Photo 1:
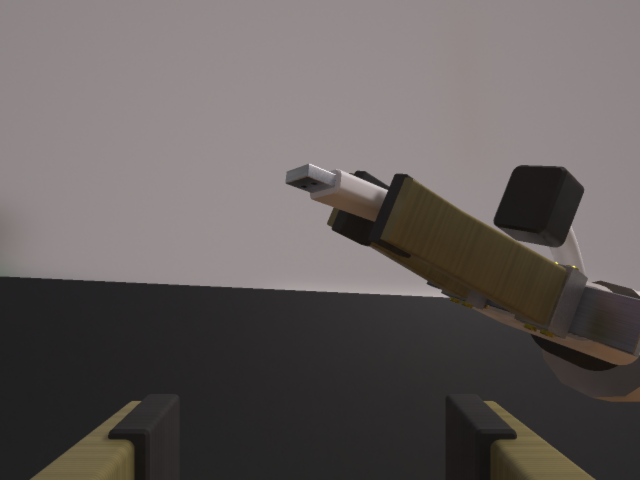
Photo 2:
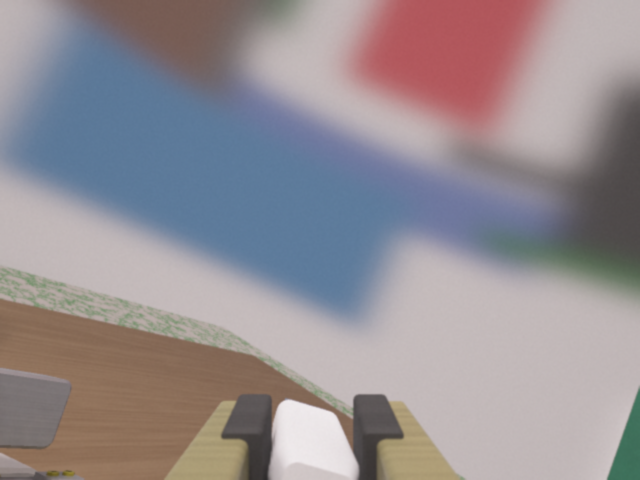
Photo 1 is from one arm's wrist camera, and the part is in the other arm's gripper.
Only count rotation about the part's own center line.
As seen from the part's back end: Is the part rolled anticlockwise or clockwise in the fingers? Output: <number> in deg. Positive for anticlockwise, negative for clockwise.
-16
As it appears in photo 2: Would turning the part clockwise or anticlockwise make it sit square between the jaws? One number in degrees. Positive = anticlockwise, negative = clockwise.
16
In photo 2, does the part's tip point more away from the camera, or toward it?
Away
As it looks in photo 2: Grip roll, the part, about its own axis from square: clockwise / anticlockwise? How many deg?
16° clockwise
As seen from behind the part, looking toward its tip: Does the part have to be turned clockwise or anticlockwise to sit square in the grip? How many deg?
16° anticlockwise
